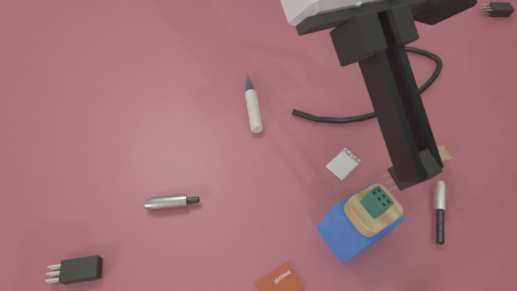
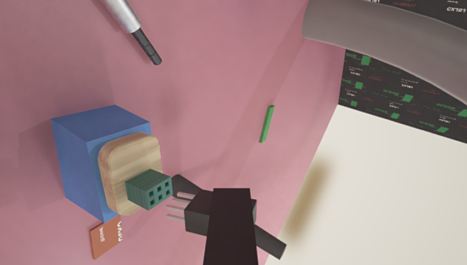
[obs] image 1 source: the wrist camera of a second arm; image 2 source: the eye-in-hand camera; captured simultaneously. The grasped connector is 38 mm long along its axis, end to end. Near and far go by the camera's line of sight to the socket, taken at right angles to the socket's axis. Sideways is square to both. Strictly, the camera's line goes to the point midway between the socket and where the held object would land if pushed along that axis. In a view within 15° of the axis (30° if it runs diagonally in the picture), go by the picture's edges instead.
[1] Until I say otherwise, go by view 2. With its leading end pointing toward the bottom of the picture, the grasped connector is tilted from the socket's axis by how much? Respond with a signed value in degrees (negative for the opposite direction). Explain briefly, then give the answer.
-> Leading end at (172, 204)
10 mm back along its center line: (192, 208)
If it were straight, that would be at (188, 212)
The difference has a component of 4.4 px toward the top of the picture
At about 2.37 px/mm, that's 4.4 / 2.37 = 1.9 mm
Its tail end leans asin(1.9 / 10) = 11° that way, so its leading end points toward the bottom of the picture
So: 11

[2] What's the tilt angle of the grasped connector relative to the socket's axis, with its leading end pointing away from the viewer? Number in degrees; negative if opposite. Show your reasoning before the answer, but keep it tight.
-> If it were straight, the grasped connector would be seen about 52° from end-on
It's seen about 63° from end-on
Its tail end leans 63 - 52 = 11° away from the viewer, so its leading end points toward the viewer
So: -11

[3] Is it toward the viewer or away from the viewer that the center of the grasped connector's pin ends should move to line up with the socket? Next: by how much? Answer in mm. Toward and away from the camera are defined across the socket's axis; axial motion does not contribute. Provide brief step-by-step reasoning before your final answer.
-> View 2: leading end at (172, 204), socket at (160, 193)
View 1: leading end at (388, 181), socket at (381, 197)
Let g be the gap along the axis, d the offset away from view 2's camera, and s the offset downward in view 2
s ≈ 2.3 mm
In view 2 it looks 7.6 mm out along the axis: 0.75 g + 0.67 d - 0.01 s = 7.6
In view 1 it looks 10.8 mm out along the axis: 0.67 g - 0.62 d - 0.41 s = 10.8
Solving: g = 13.8 mm, d = -4.0 mm
So: 4.0 mm away

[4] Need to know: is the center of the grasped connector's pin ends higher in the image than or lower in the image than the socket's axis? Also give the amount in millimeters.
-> 2.3 mm lower
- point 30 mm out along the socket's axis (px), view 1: (403, 175)
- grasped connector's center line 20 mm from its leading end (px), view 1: (408, 172)
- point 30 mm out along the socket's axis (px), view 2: (206, 214)
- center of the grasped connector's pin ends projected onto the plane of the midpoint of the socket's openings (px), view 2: (153, 195)
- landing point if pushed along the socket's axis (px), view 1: (378, 191)

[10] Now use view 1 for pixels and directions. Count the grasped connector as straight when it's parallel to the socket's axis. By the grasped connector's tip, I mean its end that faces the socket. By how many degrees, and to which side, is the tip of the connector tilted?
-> 15° to the left

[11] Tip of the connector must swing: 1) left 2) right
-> 2
